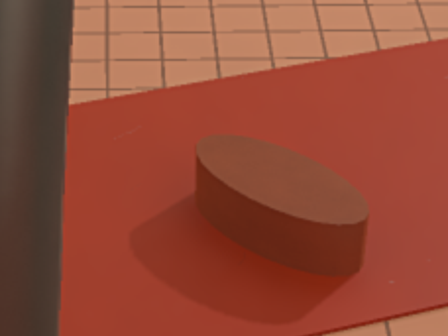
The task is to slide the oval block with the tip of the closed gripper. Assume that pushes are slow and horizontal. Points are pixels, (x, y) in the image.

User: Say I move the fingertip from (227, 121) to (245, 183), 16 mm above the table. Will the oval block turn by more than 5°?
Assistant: Yes
